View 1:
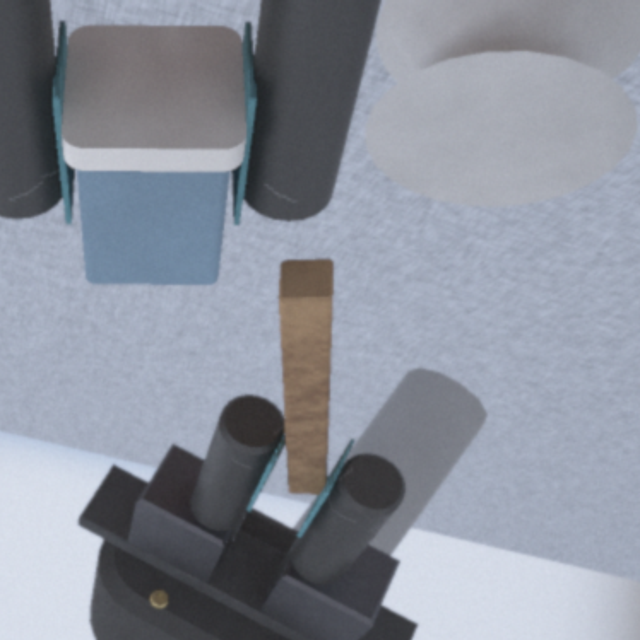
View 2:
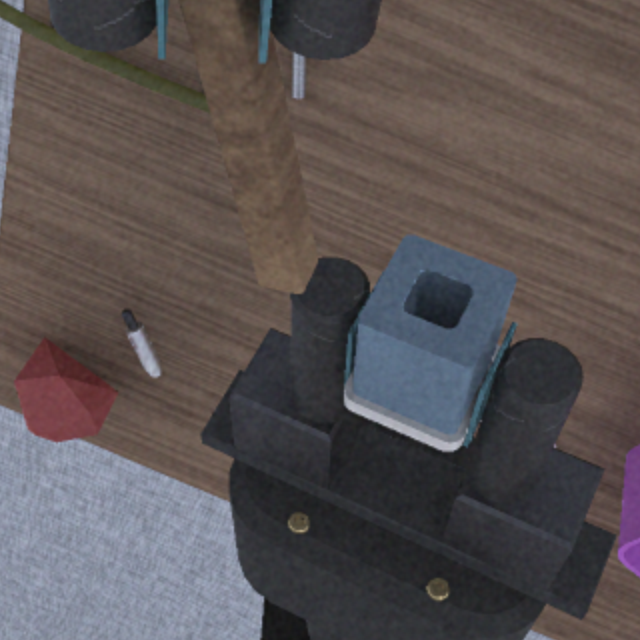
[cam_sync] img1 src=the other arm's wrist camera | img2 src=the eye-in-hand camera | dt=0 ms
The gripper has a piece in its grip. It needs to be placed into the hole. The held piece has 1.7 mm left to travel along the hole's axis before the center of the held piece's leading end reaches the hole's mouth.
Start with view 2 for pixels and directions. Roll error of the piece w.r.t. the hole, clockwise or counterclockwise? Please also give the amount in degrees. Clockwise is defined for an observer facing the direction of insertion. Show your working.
Across its leading end, its midline runs from (268, 268) to (309, 277)
Matched to the hole, that would run from (269, 266) to (308, 278)
So it's rolled about 5° counterclockwise
Answer: Counterclockwise, 5°
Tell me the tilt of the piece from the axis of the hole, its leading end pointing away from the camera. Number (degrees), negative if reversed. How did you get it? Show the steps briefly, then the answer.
Leading end at (288, 272)
50 mm back along its center line: (230, 31)
If it were straight, that would be at (285, 46)
The difference has a component of 16.1 px farther from the camera
At about 5.64 px/mm, that's 16.1 / 5.64 = 2.9 mm
Its tail end leans asin(2.9 / 50) = 3° that way, so its leading end points closer to the camera
Answer: -3
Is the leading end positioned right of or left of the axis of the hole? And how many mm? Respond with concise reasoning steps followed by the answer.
Leading end at (288, 272), hole at (438, 298)
Gap along the axis ≈ 1.7 mm
Pushed straight in, it lands at (288, 278)
Its miss has a component of 150.9 px left
Scale that way ≈ 6.02 px/mm
Offset = 150.9 / 6.02 = 25.1 mm
Answer: Left, 25.1 mm
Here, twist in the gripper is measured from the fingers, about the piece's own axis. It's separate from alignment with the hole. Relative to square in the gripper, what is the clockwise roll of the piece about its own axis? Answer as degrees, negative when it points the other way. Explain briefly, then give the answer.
Across its leading end, its midline runs from (268, 268) to (309, 277)
Square in the fingers, that would run from (266, 275) to (310, 270)
So it's rolled about 23° clockwise
Answer: 23
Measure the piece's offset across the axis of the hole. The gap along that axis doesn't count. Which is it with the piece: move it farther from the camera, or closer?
Move it closer to the camera, 1.6 mm.
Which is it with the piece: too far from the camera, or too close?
Too far from the camera, 1.6 mm.
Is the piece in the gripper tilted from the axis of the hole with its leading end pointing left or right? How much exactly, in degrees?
Right, 9°
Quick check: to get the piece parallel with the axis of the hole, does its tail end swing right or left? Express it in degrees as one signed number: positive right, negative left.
9
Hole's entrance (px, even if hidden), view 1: (152, 233)
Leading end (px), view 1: (306, 278)
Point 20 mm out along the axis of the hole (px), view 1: (151, 312)
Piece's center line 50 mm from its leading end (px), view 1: (307, 437)
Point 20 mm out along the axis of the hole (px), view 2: (453, 224)
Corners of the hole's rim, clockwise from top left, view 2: (423, 266), (476, 287), (454, 331), (400, 309)
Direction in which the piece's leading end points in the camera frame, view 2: [0.20, 0.55, 0.81]
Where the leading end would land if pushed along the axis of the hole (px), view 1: (307, 271)
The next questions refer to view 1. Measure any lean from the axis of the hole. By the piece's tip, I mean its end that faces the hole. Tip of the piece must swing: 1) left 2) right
2
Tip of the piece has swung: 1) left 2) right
1
